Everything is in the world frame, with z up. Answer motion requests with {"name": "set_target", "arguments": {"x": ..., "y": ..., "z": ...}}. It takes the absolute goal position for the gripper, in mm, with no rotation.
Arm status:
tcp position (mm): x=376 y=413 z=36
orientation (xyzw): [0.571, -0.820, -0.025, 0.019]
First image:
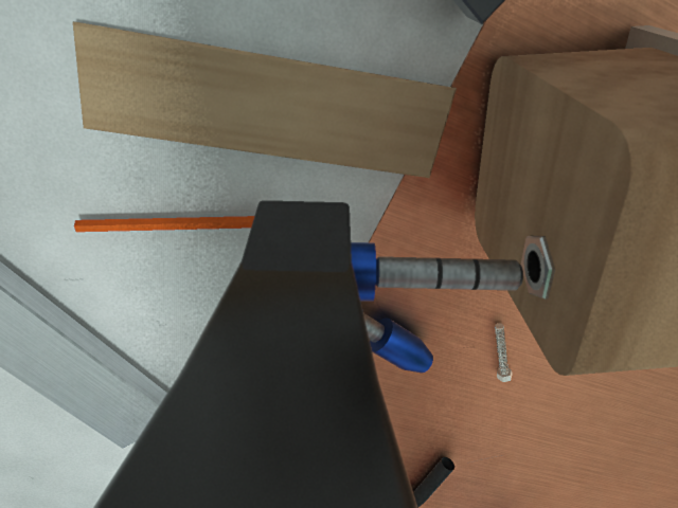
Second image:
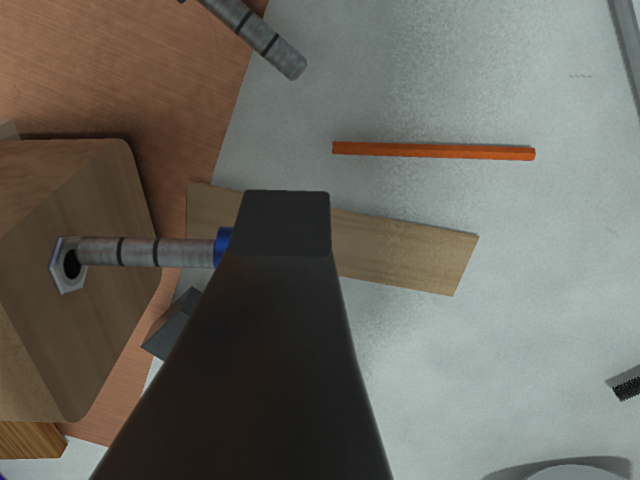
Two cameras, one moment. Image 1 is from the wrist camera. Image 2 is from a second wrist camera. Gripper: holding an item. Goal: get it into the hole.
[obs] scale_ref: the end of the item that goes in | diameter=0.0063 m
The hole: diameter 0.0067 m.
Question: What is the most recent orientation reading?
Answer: [0.571, -0.820, -0.025, 0.019]
